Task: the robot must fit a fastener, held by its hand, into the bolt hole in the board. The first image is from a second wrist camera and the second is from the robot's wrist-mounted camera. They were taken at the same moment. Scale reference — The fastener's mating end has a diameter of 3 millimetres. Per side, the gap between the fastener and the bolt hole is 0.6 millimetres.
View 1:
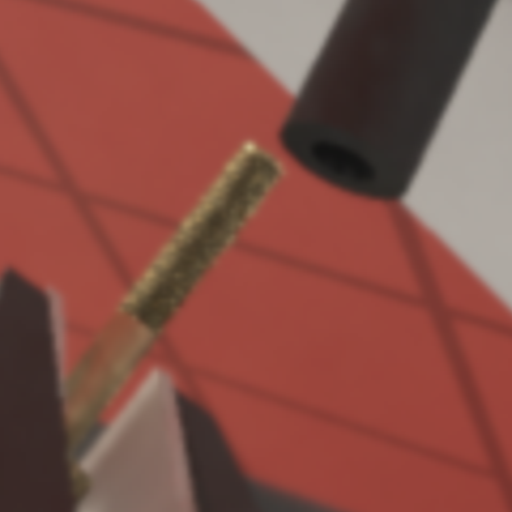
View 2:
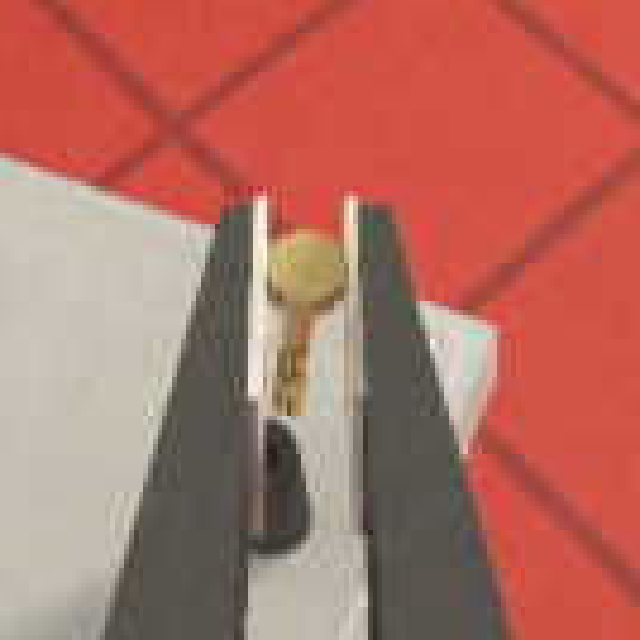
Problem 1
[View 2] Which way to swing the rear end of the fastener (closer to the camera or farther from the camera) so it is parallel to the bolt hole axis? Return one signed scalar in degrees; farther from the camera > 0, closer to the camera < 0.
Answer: -3
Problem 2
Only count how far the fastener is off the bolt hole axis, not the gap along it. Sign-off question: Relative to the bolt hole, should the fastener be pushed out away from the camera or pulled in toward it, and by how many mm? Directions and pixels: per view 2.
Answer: In toward the camera, 4 mm
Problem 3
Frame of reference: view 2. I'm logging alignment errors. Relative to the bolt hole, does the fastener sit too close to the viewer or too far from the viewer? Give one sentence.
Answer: It sits too far from the viewer.
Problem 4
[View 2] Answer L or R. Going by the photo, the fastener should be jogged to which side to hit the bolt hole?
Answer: L
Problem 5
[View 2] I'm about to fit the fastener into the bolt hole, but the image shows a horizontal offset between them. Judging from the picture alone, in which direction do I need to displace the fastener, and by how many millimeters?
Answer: Left, 4 mm.
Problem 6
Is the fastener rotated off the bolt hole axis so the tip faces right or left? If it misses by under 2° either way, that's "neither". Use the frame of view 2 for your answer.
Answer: Left
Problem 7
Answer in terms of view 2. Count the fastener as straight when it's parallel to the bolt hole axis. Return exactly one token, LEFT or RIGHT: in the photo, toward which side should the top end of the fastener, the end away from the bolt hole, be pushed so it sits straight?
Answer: LEFT
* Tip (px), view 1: [263, 159]
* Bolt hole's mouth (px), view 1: [343, 161]
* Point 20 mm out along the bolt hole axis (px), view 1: [193, 468]
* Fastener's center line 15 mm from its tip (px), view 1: [112, 357]
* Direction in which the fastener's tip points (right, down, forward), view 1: [0.60, -0.73, 0.33]
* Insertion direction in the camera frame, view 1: [0.45, -0.80, 0.40]
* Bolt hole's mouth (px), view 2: [256, 457]
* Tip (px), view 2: [287, 404]
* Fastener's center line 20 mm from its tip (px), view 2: [302, 293]
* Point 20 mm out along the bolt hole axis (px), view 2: [232, 368]
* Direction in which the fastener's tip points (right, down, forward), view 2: [-0.10, 0.65, 0.76]
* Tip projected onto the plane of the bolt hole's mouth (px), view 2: [287, 406]
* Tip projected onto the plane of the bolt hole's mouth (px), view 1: [266, 153]
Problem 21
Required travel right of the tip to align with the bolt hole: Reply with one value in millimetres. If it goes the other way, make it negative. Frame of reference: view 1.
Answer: 4
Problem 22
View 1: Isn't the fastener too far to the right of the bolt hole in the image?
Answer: No
